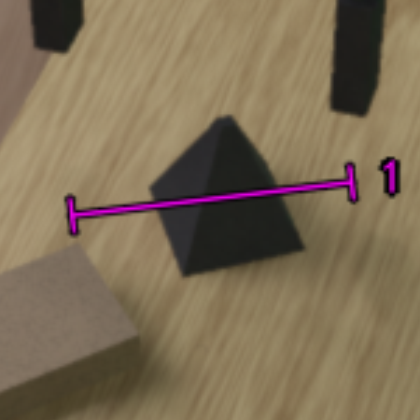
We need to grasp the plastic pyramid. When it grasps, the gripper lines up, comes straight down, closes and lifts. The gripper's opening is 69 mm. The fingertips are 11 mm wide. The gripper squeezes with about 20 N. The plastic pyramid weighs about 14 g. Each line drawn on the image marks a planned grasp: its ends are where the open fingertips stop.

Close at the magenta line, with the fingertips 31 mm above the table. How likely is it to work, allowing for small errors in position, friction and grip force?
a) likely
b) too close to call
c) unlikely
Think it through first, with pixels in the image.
Open fingertips: (72, 215) and (351, 182)
Way in: clear.
Between the pads: nothing. They close 12 mm to the side of it.
Answer: c
